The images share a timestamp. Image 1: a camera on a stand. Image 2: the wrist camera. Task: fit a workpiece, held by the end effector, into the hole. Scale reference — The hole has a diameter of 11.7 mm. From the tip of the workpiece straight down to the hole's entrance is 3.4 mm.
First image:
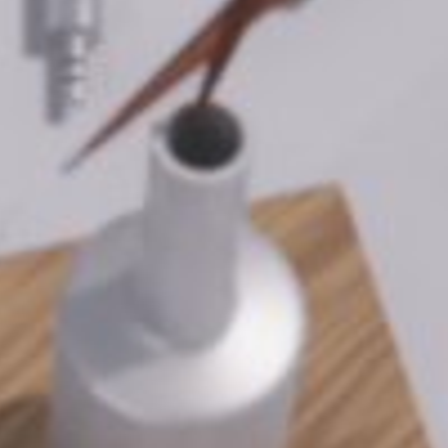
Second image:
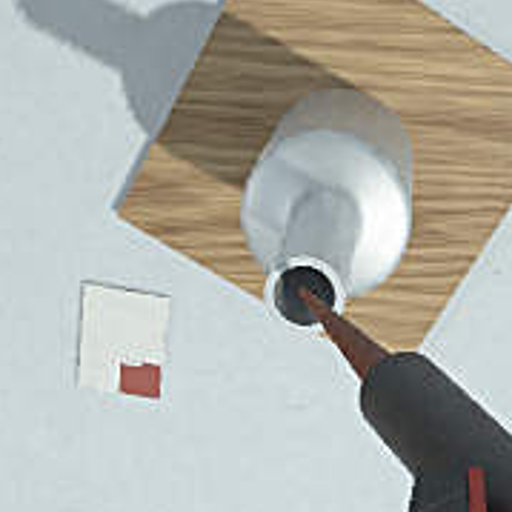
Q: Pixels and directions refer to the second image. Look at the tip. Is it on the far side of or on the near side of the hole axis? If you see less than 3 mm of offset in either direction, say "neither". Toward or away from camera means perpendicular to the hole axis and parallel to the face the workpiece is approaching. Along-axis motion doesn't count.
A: neither
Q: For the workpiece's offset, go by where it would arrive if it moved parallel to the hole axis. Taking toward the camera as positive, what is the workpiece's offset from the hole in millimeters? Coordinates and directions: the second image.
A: 2 mm
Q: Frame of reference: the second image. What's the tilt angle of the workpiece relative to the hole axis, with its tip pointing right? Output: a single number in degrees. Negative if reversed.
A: -20
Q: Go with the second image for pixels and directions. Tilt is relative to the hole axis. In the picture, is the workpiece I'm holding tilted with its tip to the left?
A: Yes
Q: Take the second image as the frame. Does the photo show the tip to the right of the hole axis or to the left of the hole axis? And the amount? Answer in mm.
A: Left, 1 mm
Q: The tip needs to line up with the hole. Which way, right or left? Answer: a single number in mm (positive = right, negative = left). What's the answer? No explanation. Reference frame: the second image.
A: 1
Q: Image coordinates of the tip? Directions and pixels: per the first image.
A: (195, 116)
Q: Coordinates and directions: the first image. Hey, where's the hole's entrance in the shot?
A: (203, 136)
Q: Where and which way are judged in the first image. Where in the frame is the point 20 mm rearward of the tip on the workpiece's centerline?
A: (237, 20)
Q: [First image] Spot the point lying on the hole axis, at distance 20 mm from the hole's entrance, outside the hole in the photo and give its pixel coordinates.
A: (212, 68)
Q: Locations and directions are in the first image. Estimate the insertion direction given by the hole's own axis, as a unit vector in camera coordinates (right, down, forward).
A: [0.02, 0.54, 0.84]
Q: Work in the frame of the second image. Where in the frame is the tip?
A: (302, 291)
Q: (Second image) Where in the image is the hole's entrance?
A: (304, 296)
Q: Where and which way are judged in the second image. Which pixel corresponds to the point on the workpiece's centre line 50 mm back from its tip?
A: (394, 386)
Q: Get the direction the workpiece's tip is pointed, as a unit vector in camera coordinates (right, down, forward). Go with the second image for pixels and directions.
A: [-0.35, -0.44, 0.83]
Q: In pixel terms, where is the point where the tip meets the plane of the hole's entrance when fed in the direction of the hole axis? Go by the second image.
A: (304, 285)
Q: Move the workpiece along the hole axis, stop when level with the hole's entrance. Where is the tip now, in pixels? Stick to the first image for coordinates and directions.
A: (193, 127)
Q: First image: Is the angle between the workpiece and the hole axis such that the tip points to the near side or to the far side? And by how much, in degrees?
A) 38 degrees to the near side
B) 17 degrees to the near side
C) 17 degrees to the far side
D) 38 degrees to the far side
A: B
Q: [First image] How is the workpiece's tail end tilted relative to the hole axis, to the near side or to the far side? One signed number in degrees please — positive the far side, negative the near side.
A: 17
